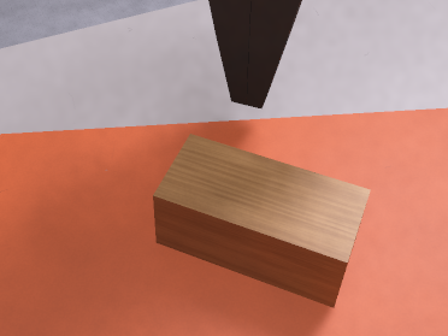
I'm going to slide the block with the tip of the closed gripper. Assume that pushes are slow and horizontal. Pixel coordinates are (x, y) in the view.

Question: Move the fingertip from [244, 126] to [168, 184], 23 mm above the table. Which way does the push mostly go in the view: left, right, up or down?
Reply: left

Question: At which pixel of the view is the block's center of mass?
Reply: [259, 217]

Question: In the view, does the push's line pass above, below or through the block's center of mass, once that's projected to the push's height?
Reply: Above it

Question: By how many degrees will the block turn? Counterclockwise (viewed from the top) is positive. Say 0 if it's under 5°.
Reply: 34
